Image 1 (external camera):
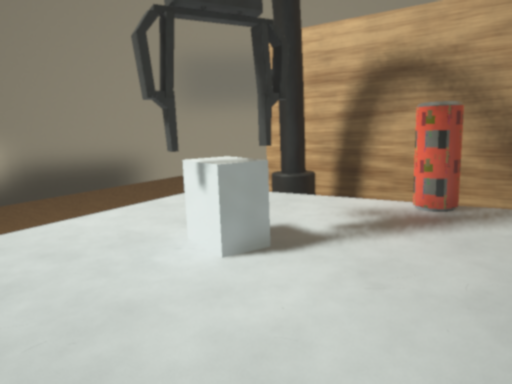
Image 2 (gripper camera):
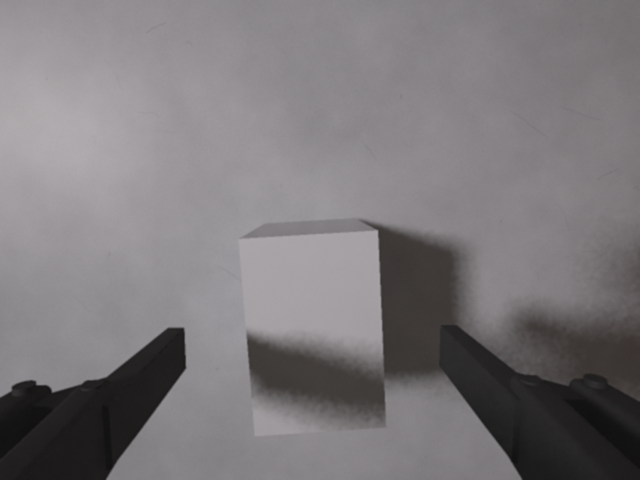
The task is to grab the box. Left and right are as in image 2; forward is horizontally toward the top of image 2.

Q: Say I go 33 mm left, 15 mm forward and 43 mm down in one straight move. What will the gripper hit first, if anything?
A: The box
